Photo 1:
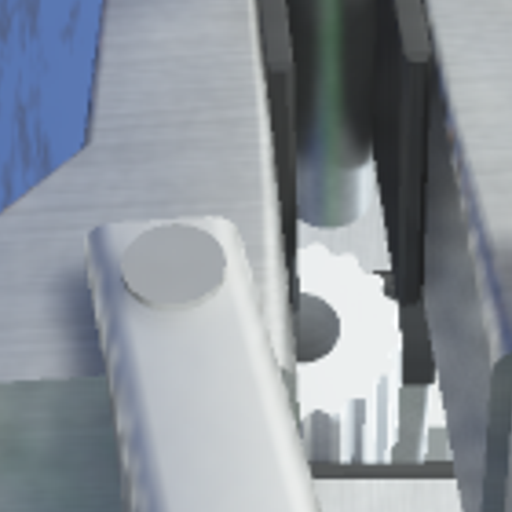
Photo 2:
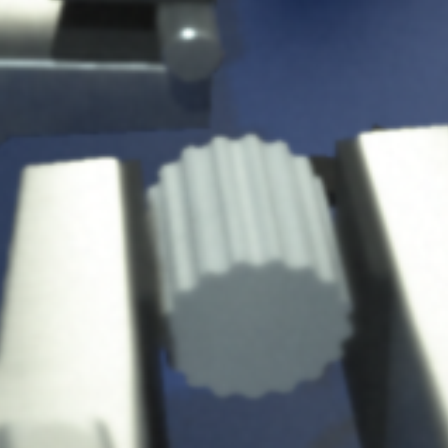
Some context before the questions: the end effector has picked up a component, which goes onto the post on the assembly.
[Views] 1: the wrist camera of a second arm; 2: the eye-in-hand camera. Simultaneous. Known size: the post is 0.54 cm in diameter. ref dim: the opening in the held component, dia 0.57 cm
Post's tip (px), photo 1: [328, 195]
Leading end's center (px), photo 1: [299, 327]
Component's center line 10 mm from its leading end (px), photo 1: [300, 400]
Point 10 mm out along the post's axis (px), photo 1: [328, 283]
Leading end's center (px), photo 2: [233, 205]
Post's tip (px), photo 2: [192, 58]
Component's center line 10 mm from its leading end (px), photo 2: [249, 291]
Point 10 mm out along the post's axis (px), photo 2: [204, 127]
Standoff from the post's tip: 17.9 mm
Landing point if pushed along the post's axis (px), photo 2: [211, 74]
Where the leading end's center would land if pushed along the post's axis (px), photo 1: [295, 176]
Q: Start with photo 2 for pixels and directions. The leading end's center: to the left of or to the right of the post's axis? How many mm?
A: Right, 1.3 mm
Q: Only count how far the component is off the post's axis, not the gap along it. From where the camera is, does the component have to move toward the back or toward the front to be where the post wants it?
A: front
